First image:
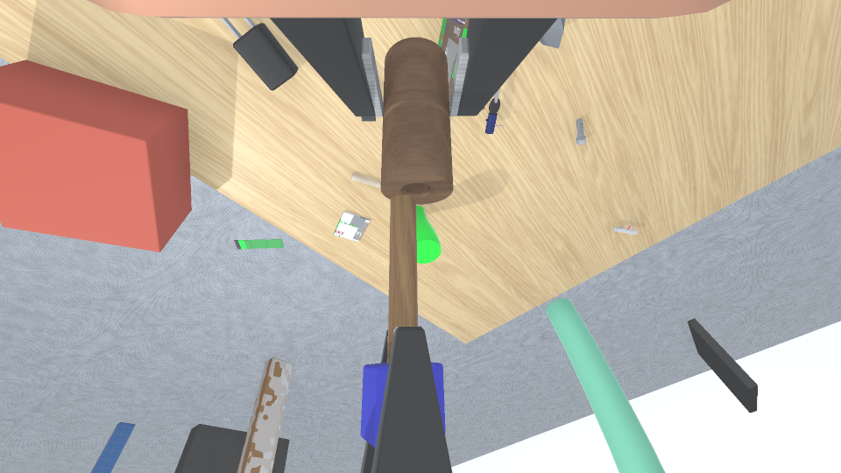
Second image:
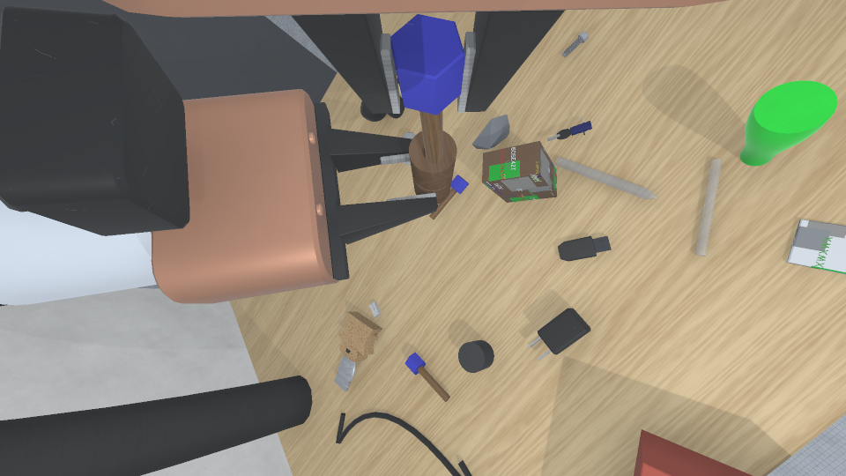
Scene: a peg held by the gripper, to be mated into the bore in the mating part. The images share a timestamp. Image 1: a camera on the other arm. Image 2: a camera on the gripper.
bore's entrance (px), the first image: (417, 190)

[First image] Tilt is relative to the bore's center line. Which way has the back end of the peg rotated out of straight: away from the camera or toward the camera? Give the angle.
Toward the camera, 2°

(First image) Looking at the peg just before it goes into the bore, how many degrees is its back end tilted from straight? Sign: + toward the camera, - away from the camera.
+2°
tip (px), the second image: (434, 155)
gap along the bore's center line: 3.2 mm
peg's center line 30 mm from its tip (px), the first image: (403, 307)
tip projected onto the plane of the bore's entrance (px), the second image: (434, 158)
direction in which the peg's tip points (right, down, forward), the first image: [-0.02, -0.94, 0.34]
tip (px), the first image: (403, 200)
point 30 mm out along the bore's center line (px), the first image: (418, 295)
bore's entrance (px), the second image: (432, 150)

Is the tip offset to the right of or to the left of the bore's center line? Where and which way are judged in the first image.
left
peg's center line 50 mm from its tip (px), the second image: (428, 69)
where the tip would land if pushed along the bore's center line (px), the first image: (403, 190)

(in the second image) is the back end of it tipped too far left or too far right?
left

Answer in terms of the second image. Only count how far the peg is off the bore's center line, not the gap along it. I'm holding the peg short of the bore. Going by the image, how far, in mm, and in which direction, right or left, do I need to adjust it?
0.7 mm, left

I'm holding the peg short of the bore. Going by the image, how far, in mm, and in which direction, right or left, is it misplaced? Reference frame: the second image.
0.7 mm, right
